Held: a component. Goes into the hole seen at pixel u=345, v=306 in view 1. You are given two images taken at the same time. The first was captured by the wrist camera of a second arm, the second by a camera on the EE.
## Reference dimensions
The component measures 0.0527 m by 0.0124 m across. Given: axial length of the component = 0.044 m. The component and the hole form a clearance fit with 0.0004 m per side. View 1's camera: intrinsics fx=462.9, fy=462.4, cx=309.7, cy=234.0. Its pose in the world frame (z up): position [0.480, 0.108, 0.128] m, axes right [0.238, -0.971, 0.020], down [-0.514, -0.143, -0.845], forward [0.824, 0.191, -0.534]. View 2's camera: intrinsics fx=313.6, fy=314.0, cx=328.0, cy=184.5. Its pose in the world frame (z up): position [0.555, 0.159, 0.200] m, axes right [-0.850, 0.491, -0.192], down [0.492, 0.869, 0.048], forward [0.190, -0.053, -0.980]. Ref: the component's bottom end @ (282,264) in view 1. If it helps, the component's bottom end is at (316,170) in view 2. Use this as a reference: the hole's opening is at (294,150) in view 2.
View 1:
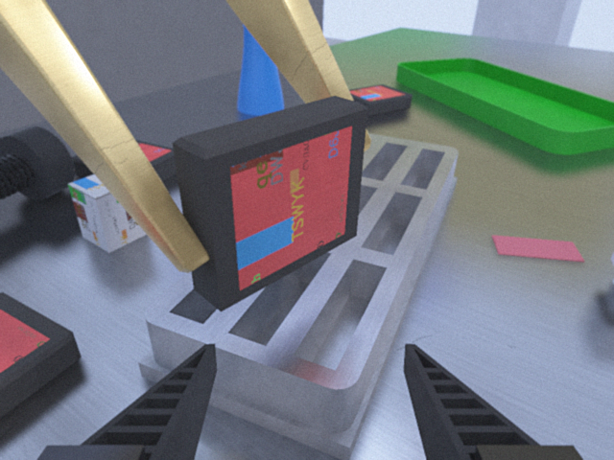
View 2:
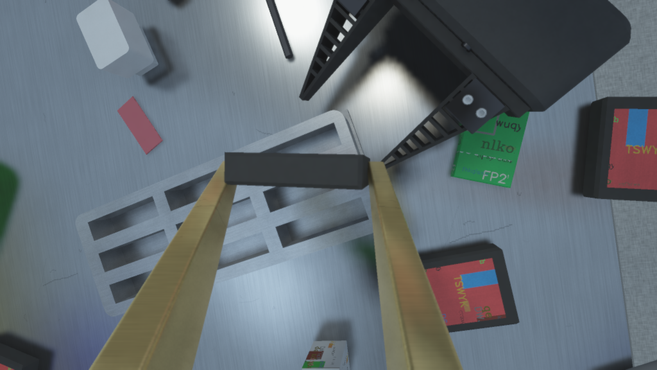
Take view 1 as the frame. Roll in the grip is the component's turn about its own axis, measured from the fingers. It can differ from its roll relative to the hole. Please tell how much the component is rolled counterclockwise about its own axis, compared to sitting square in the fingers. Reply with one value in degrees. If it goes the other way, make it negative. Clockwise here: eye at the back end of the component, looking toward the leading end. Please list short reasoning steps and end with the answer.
Across its leading end, its midline runs from (212,302) to (339,234)
Square in the fingers, that would run from (213,303) to (337,233)
So it's rolled about 1° clockwise
Answer: -1
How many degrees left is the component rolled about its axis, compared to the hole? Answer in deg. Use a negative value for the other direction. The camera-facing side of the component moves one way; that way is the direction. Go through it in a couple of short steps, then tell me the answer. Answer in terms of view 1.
Across its leading end, its midline runs from (212,302) to (339,234)
Matched to the hole, that would run from (238,316) to (315,225)
So it's rolled about 22° left
Answer: +22
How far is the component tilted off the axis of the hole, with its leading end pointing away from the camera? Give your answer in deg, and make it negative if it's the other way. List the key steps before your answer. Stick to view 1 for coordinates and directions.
If it were straight, the component would be seen about 54° from end-on
It's seen about 54° from end-on
Its back end leans 54 - 54 = 0°
Answer: 0
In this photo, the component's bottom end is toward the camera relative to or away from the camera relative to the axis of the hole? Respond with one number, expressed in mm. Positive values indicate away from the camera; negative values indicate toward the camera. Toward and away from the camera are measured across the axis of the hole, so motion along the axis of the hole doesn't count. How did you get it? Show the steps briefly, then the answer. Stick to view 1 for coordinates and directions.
View 1: leading end at (282,264), hole at (345,306)
View 2: leading end at (316,170), hole at (294,150)
Let g be the gap along the axis, d the offset away from view 1's camera, and s the offset to the right in view 1
s ≈ -20.2 mm
In view 1 it looks 10.5 mm out along the axis: 0.76 g + 0.65 d + 0.06 s = 10.5
In view 2 it looks 7.3 mm across the axis (down is positive): 0.8 d - 0.6 s = 7.3
Solving: g = 20.6 mm, d = -6.0 mm
Answer: -6.0
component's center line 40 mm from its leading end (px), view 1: (280,134)
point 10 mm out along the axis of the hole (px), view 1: (347,282)
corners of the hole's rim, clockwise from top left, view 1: (353,259), (387,267), (335,370), (292,355)
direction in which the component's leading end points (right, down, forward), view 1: [-0.02, 0.85, 0.53]
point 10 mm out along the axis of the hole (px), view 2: (289,149)
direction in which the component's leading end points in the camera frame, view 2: [0.19, -0.05, 0.98]
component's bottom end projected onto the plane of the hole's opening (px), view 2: (325,169)
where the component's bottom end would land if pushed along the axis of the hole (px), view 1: (283,316)
